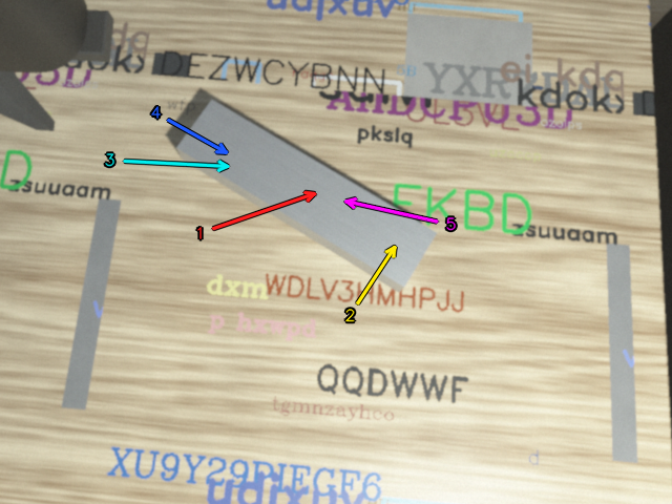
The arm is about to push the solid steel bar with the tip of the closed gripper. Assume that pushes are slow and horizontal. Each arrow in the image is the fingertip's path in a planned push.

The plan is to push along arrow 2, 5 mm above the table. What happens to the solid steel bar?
It slides, and turns counterclockwise by about 15° (seen from above).
